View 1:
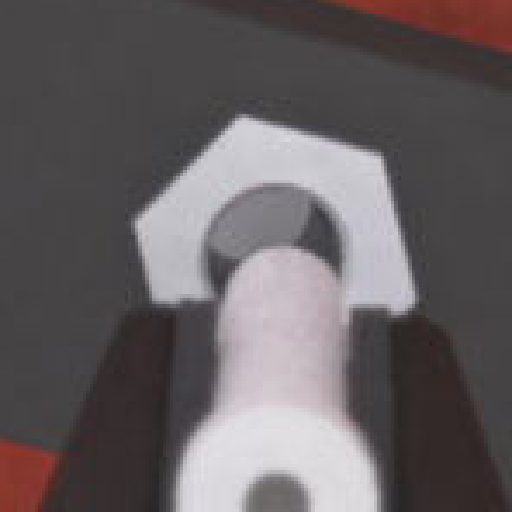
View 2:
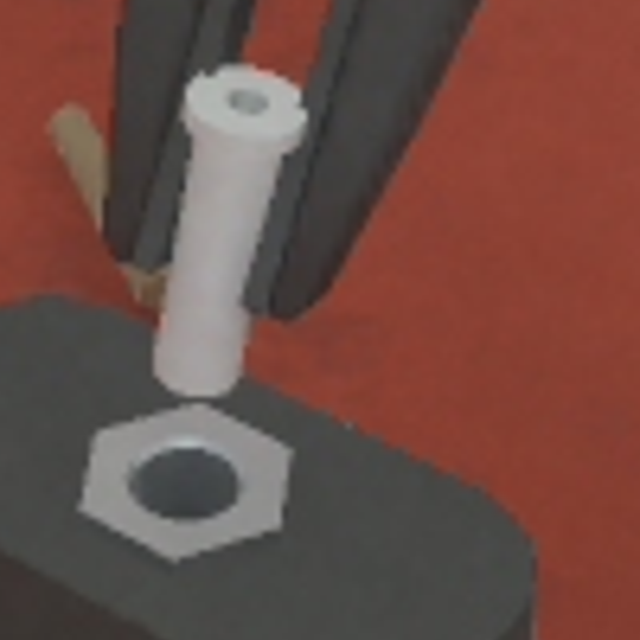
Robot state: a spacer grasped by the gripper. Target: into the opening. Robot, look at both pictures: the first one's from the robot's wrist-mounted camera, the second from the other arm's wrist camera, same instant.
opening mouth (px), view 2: (186, 479)
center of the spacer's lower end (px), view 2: (195, 369)
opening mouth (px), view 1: (276, 262)
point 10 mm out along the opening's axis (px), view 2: (188, 388)
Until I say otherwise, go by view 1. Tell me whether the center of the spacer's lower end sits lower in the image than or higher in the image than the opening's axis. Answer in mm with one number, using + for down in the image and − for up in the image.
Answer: 0
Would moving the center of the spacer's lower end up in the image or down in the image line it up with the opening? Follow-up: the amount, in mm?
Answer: 0 mm
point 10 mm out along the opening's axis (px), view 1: (291, 302)
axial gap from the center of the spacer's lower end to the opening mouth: 13 mm
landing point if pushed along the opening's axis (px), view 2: (193, 484)
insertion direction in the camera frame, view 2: [-0.03, 0.85, 0.53]
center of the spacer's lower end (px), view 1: (284, 307)
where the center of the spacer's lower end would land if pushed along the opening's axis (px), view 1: (265, 255)
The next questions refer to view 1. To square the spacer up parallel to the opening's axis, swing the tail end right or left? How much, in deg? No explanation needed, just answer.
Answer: right, 6.4°
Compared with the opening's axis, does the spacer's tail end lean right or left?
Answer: left
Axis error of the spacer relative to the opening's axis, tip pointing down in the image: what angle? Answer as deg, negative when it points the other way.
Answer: -5.3
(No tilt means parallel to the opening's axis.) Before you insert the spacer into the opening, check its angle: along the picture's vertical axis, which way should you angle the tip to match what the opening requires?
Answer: Down
